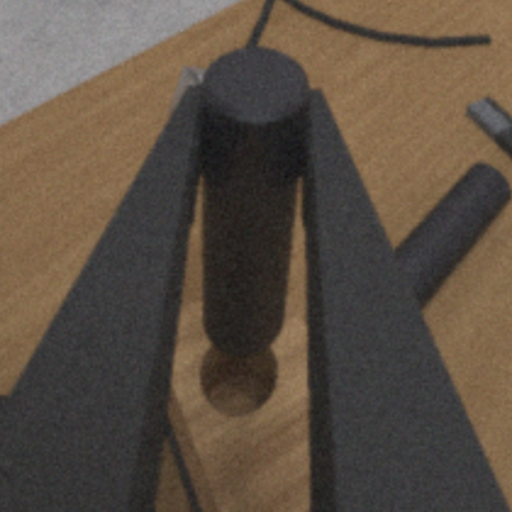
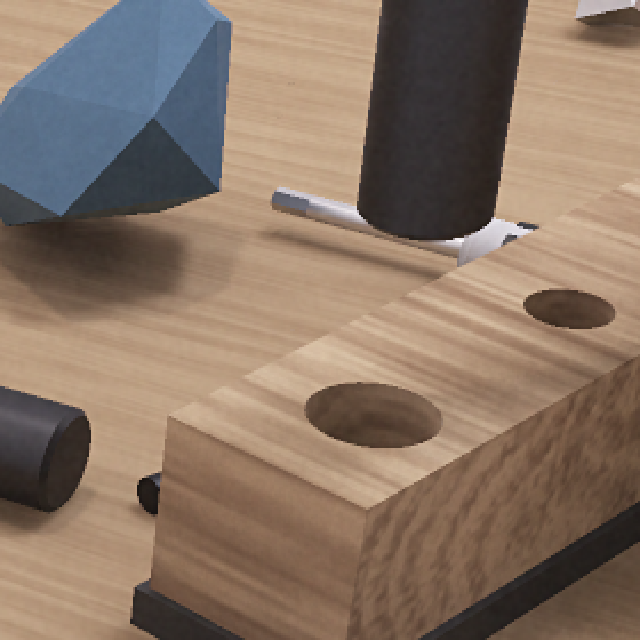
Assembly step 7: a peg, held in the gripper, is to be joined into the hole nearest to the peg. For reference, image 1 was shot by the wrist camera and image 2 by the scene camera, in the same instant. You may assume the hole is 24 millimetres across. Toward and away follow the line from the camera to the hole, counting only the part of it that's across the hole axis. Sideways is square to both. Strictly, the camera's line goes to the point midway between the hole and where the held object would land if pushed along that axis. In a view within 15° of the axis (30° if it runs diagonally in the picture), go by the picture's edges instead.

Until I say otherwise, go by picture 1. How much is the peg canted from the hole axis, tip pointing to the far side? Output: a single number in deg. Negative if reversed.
-0.8
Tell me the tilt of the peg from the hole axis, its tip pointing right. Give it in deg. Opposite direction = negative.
-1.5
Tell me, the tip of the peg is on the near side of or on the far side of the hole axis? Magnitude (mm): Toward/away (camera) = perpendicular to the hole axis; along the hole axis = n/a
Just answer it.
4 mm to the near side
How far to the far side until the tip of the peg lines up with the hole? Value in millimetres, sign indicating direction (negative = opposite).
4
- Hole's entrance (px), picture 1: (239, 371)
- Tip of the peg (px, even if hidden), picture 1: (243, 315)
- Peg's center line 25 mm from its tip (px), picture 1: (246, 259)
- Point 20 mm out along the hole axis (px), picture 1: (239, 336)
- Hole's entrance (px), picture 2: (373, 414)
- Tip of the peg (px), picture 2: (423, 217)
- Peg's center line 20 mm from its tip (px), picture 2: (439, 106)
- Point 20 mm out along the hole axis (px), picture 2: (389, 315)
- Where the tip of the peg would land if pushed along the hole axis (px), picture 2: (391, 408)
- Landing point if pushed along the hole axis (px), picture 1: (243, 386)
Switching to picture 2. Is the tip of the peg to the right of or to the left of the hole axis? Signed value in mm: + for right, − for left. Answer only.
3
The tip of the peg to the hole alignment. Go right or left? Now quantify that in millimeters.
3 mm left
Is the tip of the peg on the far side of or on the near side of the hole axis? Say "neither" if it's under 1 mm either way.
Far side
